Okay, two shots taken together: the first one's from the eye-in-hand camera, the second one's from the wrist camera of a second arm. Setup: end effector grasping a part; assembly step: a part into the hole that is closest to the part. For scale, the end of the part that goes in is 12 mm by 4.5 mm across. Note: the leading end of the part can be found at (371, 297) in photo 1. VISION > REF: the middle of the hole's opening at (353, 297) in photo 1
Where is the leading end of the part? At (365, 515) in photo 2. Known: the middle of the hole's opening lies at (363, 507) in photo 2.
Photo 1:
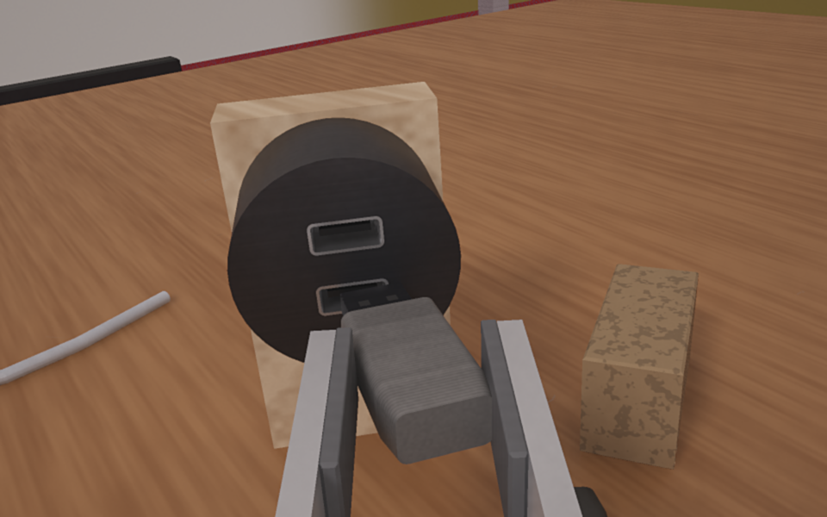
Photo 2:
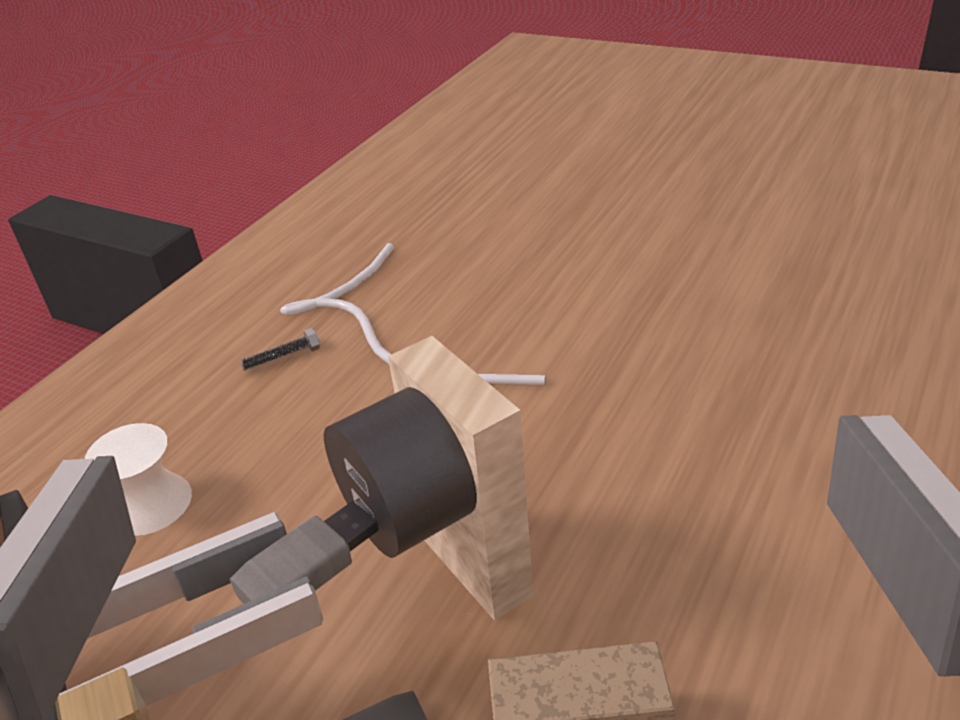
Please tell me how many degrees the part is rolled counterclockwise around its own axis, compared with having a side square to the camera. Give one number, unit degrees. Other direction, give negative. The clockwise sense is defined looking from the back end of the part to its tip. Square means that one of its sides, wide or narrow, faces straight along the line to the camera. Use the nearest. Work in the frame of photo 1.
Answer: -22
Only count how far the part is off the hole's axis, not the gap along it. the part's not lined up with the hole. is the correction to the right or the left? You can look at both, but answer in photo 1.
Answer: to the left
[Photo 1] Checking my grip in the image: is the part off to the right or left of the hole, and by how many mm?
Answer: Right, 3.3 mm
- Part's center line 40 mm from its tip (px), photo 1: (441, 420)
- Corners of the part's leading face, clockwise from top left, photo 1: (339, 292), (400, 281), (402, 301), (341, 313)
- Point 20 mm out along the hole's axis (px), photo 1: (362, 353)
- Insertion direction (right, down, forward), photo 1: [-0.15, -0.42, 0.89]
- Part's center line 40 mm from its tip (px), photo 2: (253, 596)
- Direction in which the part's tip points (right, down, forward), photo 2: [0.72, -0.48, 0.51]
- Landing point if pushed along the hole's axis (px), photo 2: (368, 513)
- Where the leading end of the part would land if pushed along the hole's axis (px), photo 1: (370, 294)
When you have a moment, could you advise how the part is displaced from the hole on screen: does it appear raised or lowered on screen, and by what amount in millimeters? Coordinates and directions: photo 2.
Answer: Lowered, 2.4 mm
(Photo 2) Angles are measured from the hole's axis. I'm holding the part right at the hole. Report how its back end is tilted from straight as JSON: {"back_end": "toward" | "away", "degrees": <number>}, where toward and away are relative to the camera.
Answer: {"back_end": "toward", "degrees": 6}
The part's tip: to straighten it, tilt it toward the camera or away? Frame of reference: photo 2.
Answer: Toward, by 6°.
